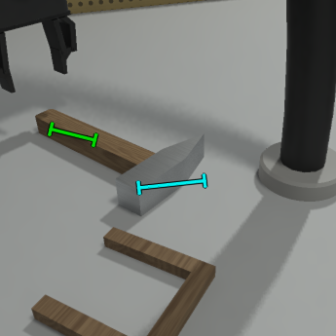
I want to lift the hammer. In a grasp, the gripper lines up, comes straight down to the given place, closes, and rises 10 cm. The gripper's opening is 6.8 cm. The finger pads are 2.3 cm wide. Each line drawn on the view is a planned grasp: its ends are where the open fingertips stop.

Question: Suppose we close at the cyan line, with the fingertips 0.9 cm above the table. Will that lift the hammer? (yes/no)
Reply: no
